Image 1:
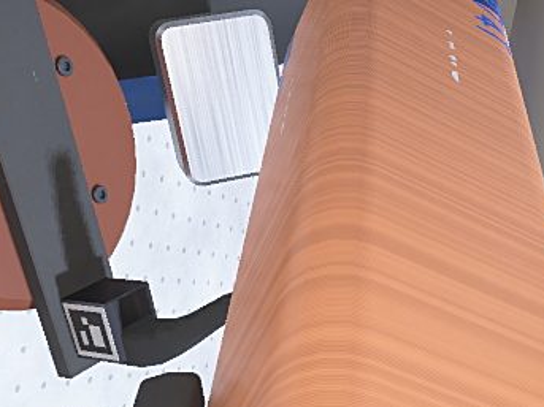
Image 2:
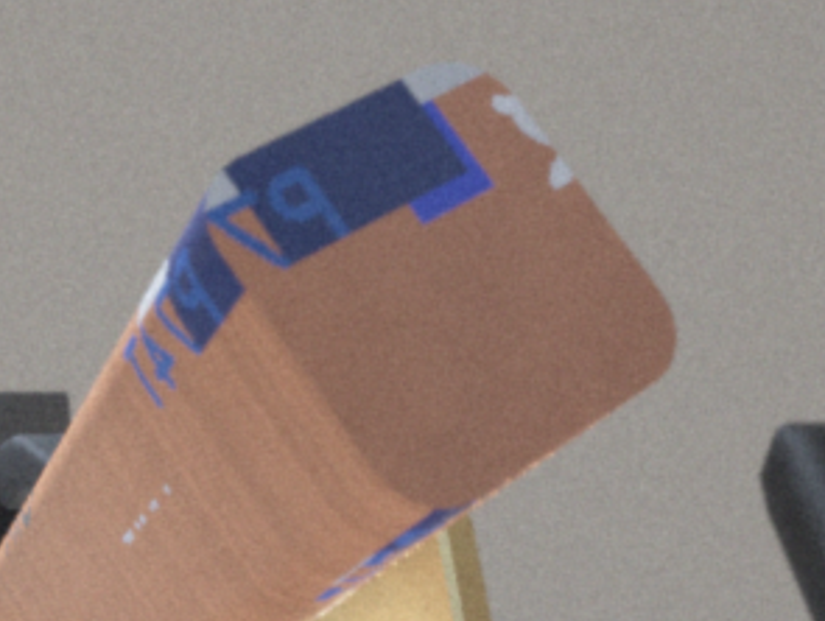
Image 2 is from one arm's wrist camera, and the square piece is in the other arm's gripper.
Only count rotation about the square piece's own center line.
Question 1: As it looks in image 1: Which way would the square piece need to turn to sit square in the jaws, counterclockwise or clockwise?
Counterclockwise
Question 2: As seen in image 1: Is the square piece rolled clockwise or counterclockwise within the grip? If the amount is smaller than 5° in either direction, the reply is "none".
Clockwise
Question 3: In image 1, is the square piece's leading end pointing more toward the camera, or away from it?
Away
